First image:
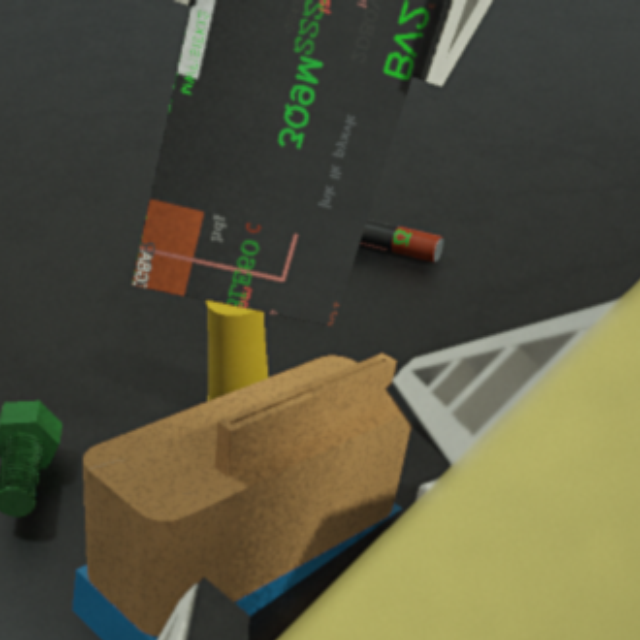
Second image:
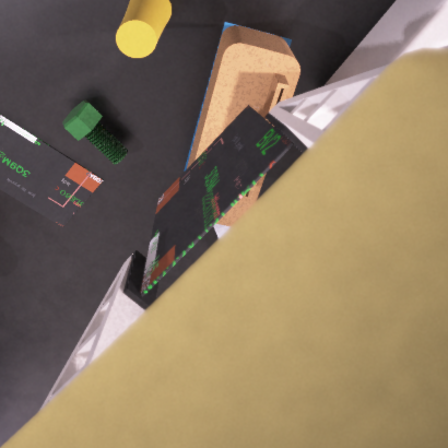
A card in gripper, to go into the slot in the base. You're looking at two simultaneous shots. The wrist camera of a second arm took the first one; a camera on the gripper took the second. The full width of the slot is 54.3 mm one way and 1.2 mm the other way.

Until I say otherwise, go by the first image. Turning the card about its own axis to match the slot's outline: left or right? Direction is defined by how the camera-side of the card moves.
right
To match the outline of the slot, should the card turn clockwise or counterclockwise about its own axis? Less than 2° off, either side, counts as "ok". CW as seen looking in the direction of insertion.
counterclockwise
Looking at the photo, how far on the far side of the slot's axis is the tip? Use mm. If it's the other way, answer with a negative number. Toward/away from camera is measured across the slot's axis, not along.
15.2
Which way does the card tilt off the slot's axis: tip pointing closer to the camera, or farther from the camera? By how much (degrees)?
12° closer
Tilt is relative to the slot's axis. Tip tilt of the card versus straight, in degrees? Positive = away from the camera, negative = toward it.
-12°
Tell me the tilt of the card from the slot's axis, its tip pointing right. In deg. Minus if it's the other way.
-10
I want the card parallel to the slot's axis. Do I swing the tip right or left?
right
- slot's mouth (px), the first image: (312, 389)
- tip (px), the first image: (235, 306)
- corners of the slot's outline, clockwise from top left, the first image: (232, 420), (380, 359), (383, 361), (235, 423)
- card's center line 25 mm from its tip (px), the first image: (262, 207)
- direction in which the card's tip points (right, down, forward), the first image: [-0.27, 0.85, 0.44]
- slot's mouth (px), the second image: (263, 145)
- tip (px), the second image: (203, 153)
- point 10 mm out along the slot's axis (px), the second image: (266, 155)
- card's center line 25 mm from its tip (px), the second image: (205, 166)
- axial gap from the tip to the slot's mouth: 12.6 mm
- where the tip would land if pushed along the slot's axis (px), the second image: (203, 140)
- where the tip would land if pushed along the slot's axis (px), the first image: (232, 350)
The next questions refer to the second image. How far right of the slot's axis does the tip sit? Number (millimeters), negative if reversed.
-25.8
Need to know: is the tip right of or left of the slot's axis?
left
